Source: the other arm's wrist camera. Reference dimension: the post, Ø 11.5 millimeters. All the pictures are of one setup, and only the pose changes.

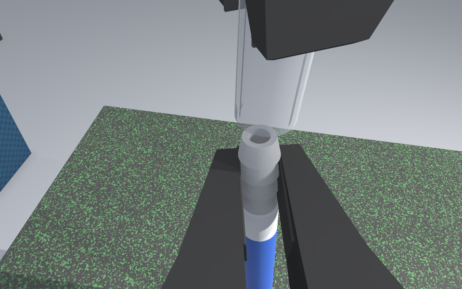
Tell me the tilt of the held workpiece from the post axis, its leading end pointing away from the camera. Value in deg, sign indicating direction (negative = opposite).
+4

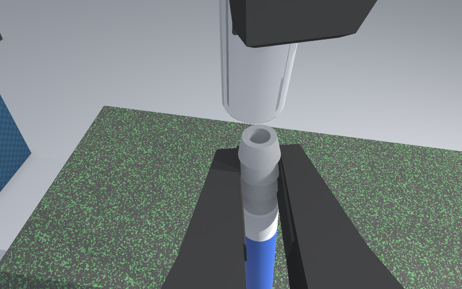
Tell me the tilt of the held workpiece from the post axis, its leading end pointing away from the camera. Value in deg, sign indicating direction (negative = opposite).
+12

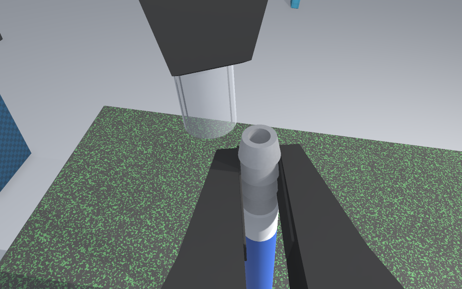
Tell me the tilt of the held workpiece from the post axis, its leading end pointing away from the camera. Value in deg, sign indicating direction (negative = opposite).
0

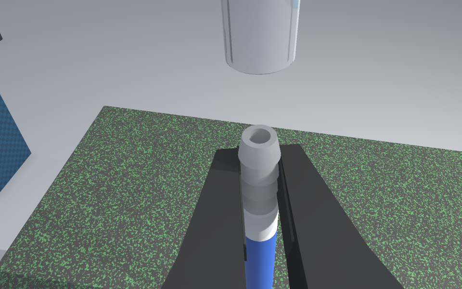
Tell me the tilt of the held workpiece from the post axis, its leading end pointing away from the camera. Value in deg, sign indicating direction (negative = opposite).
0

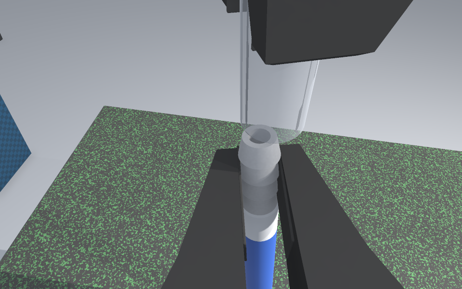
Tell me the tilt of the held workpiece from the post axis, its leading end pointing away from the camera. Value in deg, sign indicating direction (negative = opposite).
+6

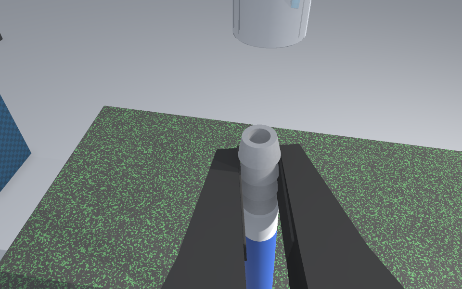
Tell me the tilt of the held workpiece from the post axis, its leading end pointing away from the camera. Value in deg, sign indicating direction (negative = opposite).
-1

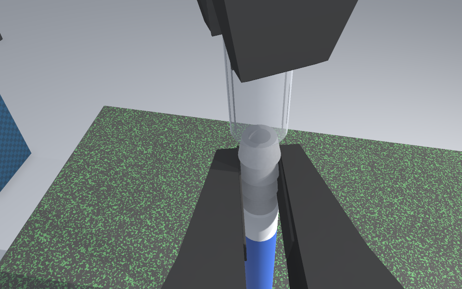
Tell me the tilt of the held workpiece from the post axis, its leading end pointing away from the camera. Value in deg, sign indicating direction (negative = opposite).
0

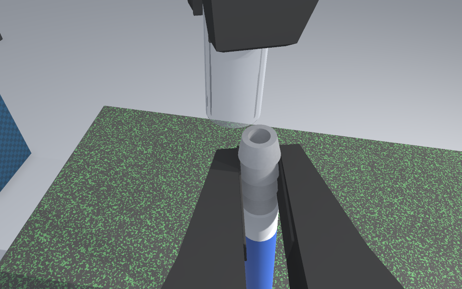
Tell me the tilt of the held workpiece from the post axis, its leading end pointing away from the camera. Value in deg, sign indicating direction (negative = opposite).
-2
